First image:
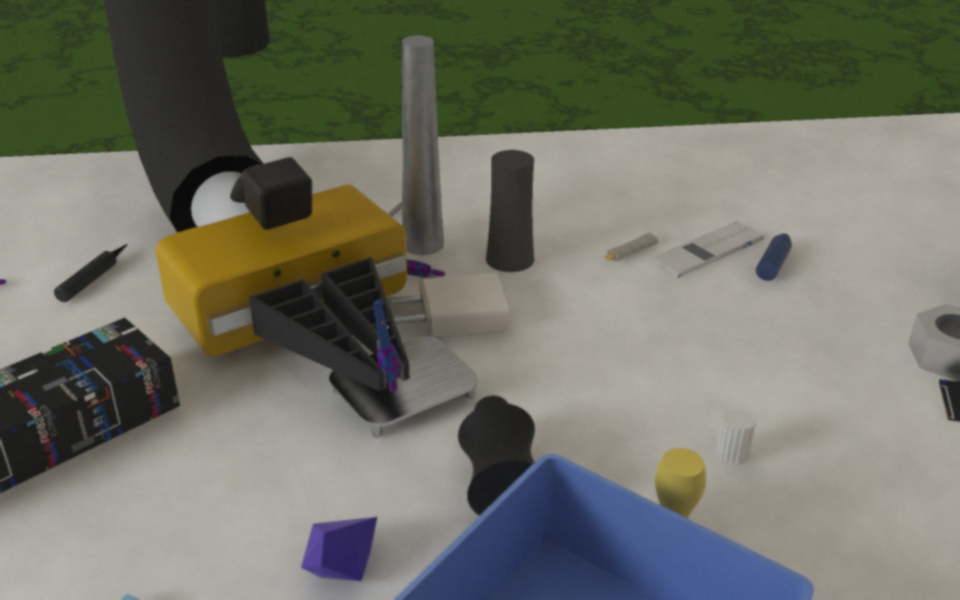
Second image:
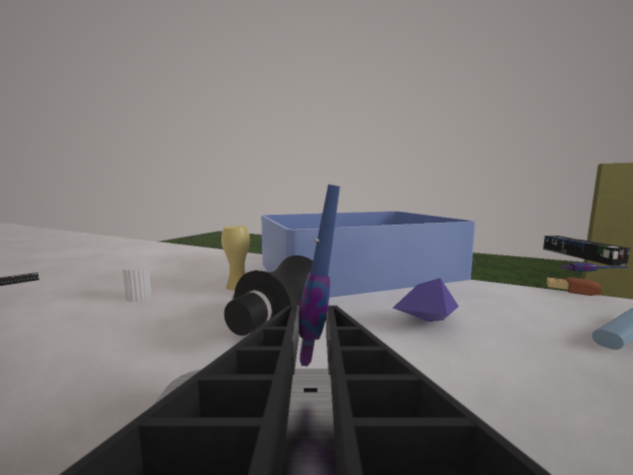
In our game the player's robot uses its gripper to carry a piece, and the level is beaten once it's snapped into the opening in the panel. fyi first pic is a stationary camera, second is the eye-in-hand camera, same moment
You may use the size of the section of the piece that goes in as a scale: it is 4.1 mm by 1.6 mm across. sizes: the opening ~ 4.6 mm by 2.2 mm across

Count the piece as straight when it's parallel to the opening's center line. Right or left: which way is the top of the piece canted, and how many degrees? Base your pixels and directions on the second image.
Right, 9 degrees
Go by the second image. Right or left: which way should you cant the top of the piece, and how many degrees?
Left, 9 degrees
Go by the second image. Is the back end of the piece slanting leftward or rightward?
It slants rightward.
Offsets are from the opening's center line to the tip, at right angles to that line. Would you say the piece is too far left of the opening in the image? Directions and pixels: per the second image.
Yes
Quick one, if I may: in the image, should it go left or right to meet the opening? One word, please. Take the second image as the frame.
right
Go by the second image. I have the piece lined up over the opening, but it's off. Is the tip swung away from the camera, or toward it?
Toward the camera.
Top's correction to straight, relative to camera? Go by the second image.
6° toward the camera.
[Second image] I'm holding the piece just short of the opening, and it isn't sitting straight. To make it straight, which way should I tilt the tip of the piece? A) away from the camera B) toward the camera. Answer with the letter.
A
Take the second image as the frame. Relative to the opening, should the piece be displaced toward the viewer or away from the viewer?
Toward the viewer
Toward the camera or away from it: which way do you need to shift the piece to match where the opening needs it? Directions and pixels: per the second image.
Toward
